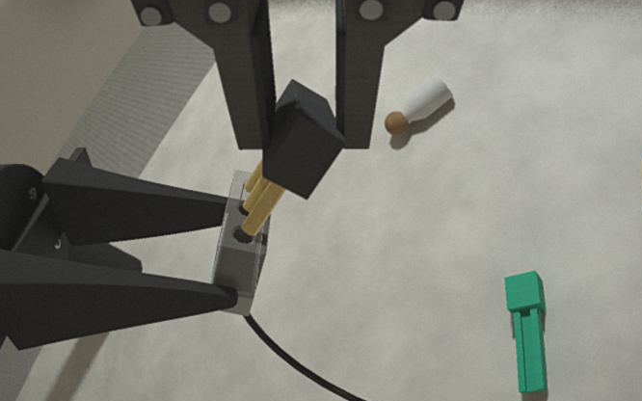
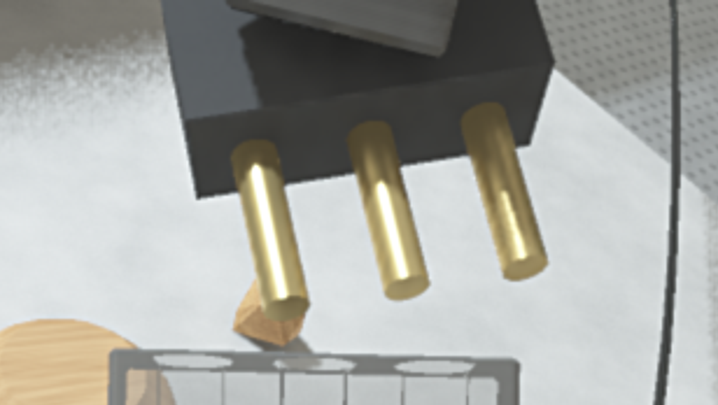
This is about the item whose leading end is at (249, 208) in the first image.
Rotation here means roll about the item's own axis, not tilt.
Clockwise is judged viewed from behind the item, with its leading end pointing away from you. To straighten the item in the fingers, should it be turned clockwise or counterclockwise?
clockwise
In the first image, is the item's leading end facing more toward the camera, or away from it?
away
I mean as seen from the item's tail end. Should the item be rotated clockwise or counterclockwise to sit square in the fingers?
clockwise
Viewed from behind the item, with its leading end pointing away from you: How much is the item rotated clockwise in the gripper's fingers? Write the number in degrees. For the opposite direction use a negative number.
-9
